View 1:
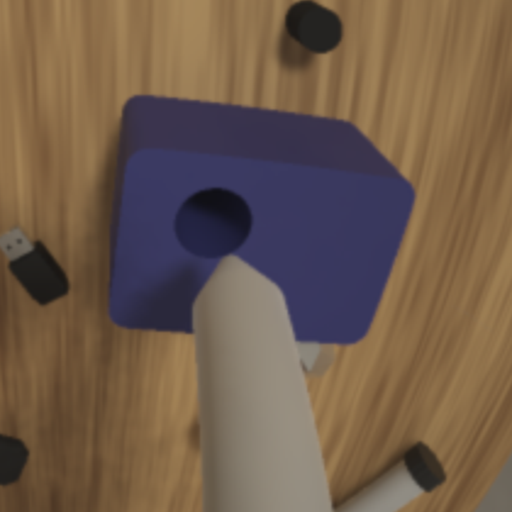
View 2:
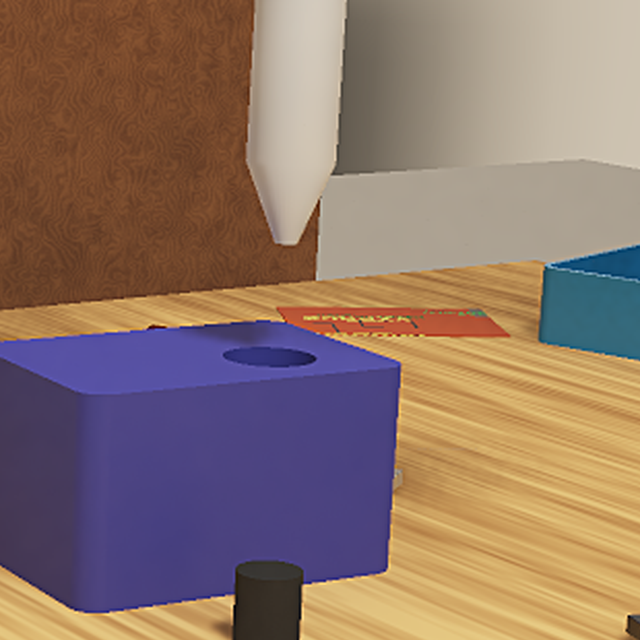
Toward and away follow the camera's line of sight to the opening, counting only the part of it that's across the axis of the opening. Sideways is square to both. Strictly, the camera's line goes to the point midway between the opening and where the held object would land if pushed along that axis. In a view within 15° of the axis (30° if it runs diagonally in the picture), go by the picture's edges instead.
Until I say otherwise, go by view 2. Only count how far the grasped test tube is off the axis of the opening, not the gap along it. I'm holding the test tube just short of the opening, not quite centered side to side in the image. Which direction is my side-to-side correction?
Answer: Leftward.
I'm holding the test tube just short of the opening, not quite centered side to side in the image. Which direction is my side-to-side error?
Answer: Rightward.
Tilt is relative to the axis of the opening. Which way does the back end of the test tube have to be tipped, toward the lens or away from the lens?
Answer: Toward the lens
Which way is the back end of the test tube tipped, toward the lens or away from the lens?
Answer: Away from the lens
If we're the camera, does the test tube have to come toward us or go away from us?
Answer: away from us
